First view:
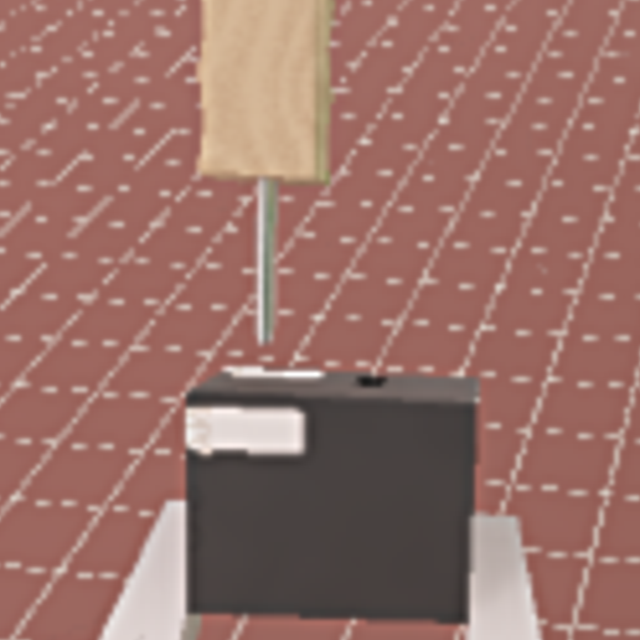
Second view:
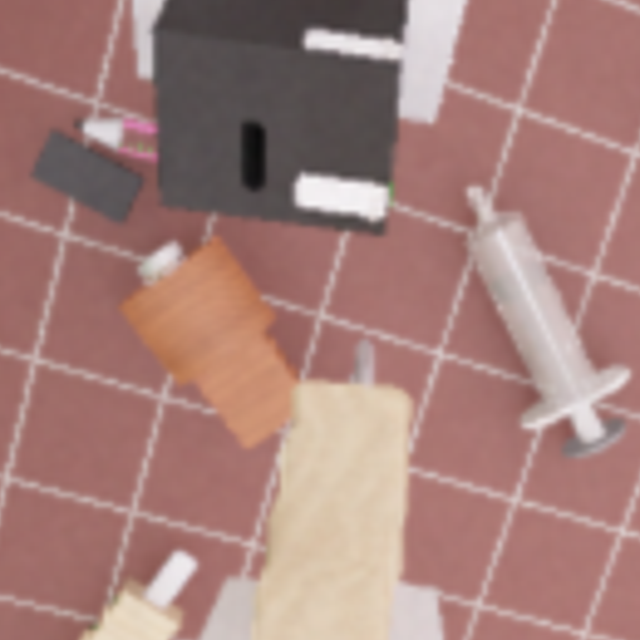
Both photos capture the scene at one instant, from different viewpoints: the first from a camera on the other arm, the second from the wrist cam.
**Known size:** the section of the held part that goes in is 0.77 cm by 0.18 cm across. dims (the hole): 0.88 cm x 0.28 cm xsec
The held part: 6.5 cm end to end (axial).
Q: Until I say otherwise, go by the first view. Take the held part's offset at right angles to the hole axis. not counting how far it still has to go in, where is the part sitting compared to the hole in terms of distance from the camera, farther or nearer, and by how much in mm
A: farther, 26.6 mm

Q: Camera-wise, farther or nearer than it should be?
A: Farther

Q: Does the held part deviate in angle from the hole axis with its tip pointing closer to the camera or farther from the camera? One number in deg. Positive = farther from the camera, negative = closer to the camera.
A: -1

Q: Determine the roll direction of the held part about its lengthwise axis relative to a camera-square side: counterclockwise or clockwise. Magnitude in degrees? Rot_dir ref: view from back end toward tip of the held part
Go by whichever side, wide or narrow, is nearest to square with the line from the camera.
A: Can't tell exactly from this view: probably between 14° clockwise and 22° counterclockwise. I'd look again from closer, or from another side.

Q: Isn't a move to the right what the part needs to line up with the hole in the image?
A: Yes

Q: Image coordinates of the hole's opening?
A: (371, 381)

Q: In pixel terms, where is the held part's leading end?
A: (265, 342)

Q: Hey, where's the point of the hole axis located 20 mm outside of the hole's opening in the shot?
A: (376, 175)

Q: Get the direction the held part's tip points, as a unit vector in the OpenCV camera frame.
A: [-0.05, 0.98, 0.18]

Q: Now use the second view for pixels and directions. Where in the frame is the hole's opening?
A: (253, 156)

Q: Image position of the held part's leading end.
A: (365, 357)

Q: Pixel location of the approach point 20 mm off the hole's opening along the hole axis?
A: (225, 252)

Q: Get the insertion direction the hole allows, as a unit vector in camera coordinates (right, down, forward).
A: [-0.01, -0.71, 0.70]

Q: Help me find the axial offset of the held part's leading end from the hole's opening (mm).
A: 1.1 mm

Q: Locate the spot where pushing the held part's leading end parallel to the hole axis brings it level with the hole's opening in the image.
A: (366, 352)

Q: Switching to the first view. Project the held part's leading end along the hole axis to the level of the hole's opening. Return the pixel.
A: (265, 351)
